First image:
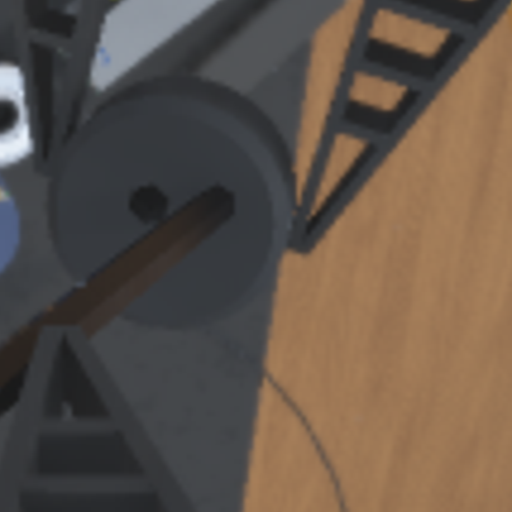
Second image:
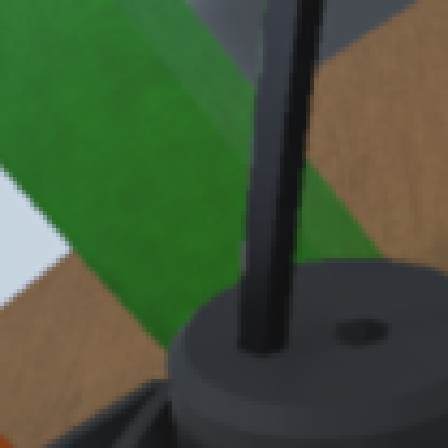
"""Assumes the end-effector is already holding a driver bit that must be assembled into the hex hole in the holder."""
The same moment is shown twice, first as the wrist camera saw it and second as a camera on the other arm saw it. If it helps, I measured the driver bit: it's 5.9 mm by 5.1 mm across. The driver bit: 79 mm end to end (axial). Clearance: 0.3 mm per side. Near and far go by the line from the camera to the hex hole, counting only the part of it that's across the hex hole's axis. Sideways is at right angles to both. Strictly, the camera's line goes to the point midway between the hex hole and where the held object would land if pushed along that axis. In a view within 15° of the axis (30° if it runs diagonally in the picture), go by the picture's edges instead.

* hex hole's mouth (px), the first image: (148,204)
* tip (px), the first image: (218,202)
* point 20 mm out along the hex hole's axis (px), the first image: (121,249)
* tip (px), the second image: (261,344)
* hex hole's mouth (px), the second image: (360,332)
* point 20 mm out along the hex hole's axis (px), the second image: (350,153)
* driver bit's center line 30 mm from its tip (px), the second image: (286,67)
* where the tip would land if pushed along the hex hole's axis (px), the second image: (261,348)
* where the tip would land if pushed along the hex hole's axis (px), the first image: (219,201)

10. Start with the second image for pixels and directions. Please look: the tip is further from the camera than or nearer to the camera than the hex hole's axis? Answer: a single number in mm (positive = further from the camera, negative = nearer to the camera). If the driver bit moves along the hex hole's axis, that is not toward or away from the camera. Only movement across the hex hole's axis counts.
-1.5

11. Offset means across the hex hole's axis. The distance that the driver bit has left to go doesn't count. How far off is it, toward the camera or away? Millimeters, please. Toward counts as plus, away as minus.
+1.5 mm

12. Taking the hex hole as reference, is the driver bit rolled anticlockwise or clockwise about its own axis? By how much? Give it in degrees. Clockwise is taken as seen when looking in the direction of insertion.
Can't tell exactly from this view: probably between 4° anticlockwise and 34° anticlockwise. I'd look again from closer, or from another side.

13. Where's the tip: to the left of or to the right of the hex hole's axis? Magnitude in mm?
left, 10.5 mm

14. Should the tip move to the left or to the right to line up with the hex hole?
right

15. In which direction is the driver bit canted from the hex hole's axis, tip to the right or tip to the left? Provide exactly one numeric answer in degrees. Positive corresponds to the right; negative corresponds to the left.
-9
